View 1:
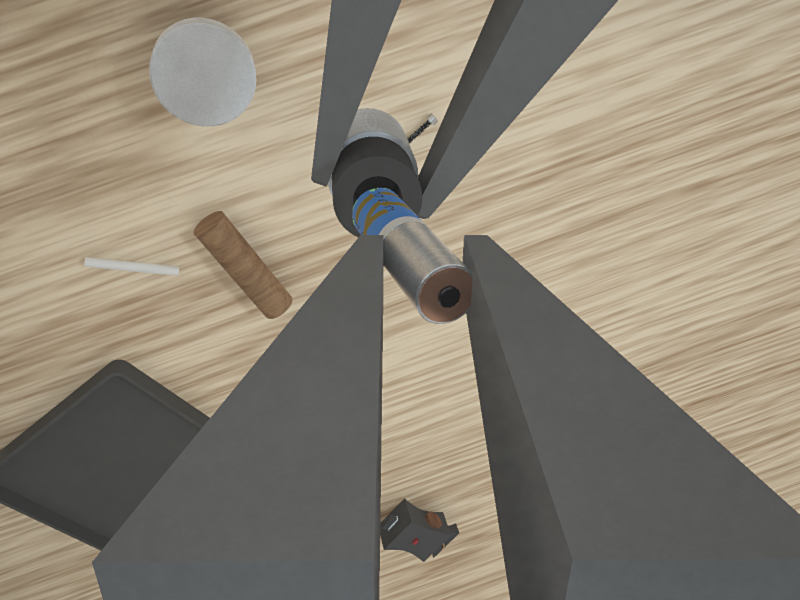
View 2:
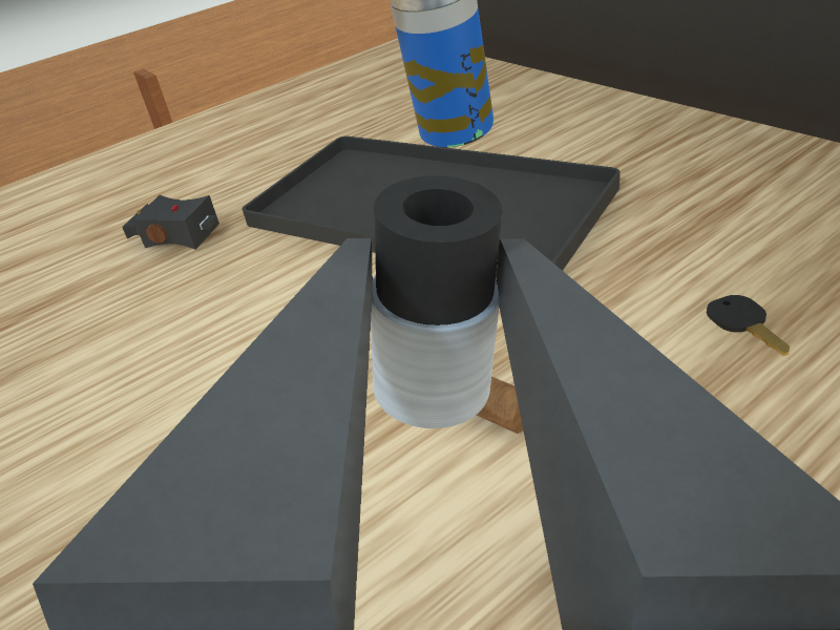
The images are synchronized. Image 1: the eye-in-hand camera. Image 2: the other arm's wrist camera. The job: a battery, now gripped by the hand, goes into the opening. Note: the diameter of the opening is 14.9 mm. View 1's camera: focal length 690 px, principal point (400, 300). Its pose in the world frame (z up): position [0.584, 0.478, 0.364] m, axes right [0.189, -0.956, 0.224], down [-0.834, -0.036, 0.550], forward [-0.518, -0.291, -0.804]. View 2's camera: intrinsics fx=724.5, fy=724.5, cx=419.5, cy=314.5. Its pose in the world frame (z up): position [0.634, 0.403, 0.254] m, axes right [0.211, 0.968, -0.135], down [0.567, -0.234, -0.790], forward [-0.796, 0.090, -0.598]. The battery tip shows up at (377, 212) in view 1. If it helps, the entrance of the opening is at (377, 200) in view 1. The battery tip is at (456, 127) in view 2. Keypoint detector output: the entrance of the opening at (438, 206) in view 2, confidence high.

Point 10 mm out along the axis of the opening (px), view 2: (439, 163)
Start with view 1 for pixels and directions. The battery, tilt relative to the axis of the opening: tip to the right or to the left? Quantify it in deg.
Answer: Left, 13.1°
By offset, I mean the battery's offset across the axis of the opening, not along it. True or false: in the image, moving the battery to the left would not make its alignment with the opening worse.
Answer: False
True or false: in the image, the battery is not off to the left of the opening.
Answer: False
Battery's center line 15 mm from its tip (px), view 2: (442, 52)
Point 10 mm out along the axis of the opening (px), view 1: (380, 212)
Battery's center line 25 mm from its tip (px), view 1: (407, 248)
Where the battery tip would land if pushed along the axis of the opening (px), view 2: (452, 214)
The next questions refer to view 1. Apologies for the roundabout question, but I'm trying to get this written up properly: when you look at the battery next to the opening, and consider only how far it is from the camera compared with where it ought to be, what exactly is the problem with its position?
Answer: It's too close to the camera
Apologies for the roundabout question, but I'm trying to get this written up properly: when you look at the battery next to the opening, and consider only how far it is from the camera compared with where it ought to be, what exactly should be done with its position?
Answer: Move it farther from the camera
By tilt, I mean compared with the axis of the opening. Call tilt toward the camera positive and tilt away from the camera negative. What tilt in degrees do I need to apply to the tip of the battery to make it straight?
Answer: -2.4°
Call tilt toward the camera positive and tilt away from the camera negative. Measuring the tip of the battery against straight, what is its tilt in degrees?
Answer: +2.4°
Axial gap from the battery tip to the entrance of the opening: 19.0 mm
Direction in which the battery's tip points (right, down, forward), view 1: [-0.33, -0.46, 0.83]
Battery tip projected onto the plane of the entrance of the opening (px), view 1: (372, 188)
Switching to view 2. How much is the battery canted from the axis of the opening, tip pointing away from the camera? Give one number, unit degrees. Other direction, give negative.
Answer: 5.8
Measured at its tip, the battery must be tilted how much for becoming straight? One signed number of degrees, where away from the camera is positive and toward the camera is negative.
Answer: -5.8°
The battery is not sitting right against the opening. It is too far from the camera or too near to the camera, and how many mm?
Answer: Too near to the camera, by 2.6 mm.
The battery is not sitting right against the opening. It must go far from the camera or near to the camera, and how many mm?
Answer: Far from the camera, by 2.6 mm.
